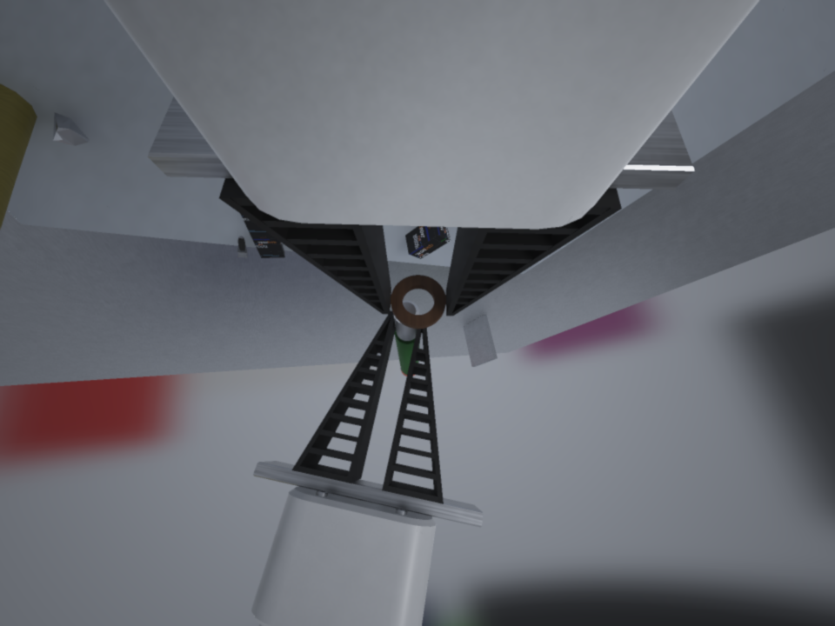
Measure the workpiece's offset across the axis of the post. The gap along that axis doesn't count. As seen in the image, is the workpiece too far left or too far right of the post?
Too far right
